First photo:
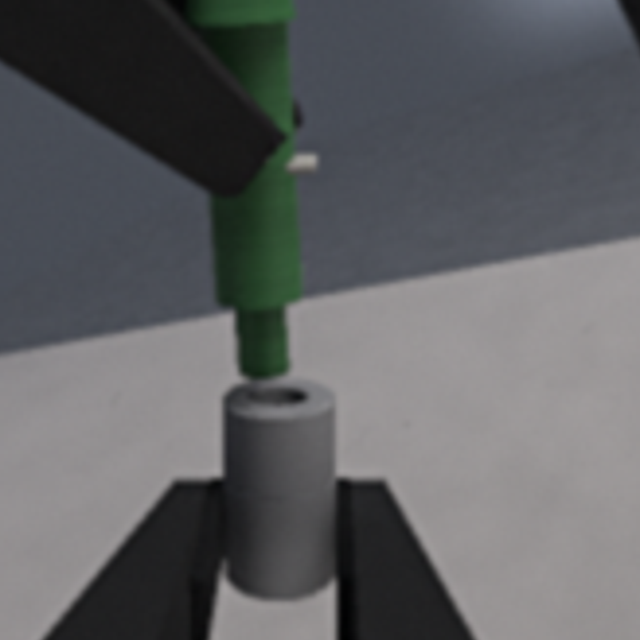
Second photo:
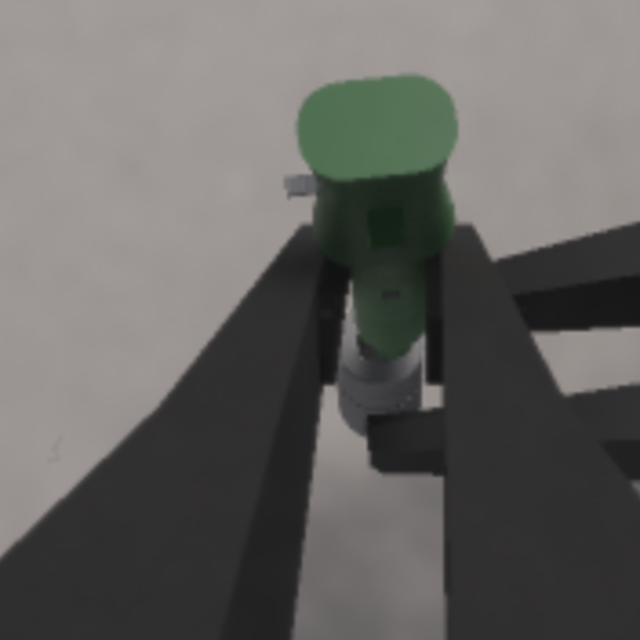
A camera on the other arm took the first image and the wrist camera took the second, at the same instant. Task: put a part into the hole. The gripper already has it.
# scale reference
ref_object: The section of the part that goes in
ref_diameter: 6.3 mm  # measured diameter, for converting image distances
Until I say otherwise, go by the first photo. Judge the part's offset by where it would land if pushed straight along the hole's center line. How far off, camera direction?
1.8 mm too close to the camera.
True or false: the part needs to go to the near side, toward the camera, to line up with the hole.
False
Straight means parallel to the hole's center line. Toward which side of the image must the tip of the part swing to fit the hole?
Left
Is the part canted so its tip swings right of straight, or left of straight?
Right
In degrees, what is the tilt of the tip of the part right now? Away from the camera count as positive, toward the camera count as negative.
-2°
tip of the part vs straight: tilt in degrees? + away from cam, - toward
-2°
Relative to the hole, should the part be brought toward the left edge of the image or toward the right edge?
It should be brought toward the right edge.
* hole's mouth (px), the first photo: [278, 395]
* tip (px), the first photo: [264, 372]
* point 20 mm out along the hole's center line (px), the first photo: [277, 234]
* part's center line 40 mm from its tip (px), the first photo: [242, 34]
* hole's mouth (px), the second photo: [379, 340]
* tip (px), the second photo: [392, 339]
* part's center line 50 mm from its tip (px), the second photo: [381, 186]
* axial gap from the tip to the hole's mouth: 0.0036 m
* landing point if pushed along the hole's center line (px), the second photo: [392, 349]
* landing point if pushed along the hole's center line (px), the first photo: [264, 400]
